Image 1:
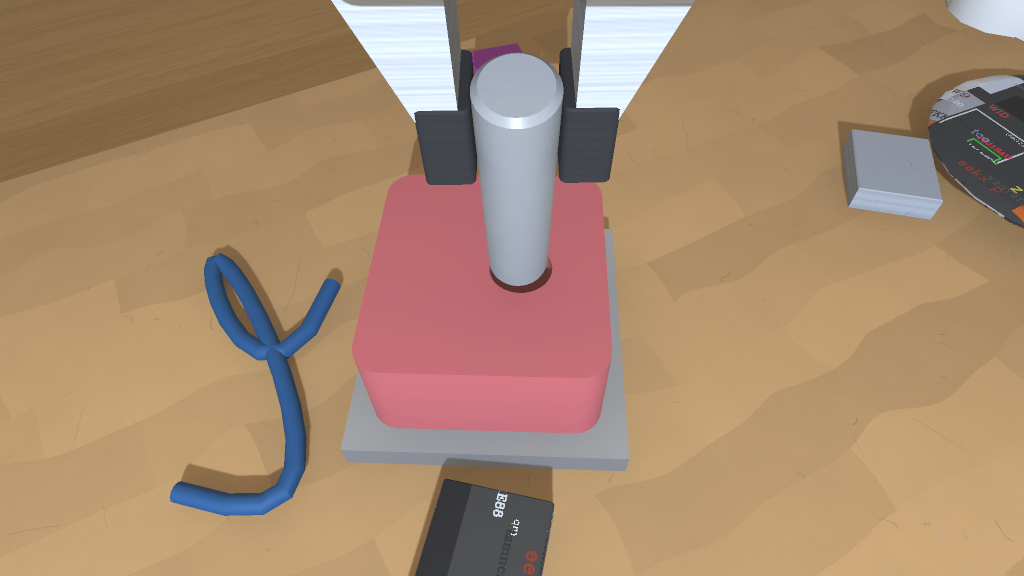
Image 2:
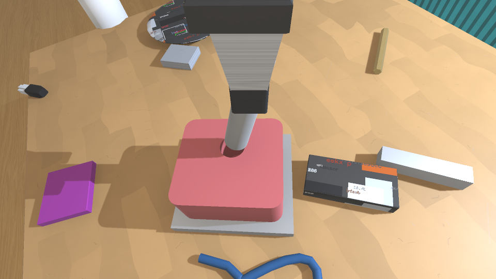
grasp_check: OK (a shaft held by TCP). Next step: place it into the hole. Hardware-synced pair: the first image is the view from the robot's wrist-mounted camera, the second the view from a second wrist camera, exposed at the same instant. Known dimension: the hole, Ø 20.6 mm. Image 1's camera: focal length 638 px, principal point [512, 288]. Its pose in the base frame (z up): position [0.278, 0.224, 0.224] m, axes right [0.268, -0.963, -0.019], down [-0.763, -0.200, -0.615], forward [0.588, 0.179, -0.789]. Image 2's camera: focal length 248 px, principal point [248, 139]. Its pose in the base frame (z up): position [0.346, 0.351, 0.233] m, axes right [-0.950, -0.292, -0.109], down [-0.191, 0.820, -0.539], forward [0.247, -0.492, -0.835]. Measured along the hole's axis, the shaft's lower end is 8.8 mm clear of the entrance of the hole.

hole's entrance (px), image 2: [232, 146]
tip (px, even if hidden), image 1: [518, 260]
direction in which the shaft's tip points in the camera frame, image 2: [-0.18, 0.53, 0.83]
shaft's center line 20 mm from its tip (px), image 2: [239, 126]

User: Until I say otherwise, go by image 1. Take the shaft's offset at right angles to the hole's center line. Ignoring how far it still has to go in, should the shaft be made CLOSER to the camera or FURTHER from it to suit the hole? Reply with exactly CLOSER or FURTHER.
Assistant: FURTHER

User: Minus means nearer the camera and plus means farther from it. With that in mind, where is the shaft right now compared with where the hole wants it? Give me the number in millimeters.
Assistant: -4.3 mm
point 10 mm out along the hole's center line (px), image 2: [230, 139]

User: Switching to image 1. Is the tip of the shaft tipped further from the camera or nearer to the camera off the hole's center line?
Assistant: further
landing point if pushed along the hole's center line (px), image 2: [237, 147]
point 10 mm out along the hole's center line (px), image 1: [520, 247]
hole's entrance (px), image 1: [520, 267]
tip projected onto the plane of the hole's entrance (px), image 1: [518, 278]
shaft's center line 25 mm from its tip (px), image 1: [517, 224]
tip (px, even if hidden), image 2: [235, 141]
